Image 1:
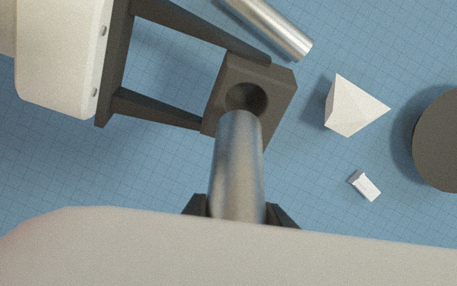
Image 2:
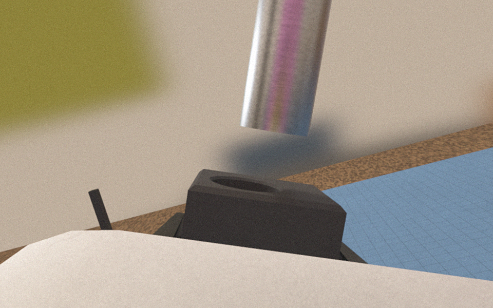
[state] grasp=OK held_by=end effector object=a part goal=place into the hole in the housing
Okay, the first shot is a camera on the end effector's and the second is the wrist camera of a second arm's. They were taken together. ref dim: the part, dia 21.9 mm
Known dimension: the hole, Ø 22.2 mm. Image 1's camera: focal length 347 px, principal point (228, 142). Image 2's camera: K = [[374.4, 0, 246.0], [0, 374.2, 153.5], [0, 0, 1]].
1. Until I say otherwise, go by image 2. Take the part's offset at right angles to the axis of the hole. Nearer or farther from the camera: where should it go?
farther

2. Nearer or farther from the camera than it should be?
nearer

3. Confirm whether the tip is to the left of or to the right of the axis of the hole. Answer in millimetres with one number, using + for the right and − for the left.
5.9

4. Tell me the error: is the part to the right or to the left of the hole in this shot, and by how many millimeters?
To the right, 5.9 millimeters

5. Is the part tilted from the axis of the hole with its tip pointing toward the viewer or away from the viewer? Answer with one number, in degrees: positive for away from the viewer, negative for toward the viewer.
1.4

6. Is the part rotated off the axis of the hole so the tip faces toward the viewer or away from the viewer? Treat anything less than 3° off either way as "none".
none
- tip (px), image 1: (239, 129)
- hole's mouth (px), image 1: (245, 102)
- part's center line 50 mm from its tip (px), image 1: (235, 202)
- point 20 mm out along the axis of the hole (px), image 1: (246, 123)
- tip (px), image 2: (273, 130)
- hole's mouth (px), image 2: (246, 183)
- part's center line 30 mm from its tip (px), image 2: (289, 33)
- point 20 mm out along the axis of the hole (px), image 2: (256, 121)
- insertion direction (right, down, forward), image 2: [-0.15, 0.99, 0.08]
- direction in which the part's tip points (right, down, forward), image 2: [-0.15, 0.98, 0.10]
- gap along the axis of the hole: 18.0 mm
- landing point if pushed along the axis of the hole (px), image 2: (264, 187)
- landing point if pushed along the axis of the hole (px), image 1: (239, 111)

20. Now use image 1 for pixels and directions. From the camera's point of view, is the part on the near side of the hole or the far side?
The far side.

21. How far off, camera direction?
4.8 mm too far from the camera.
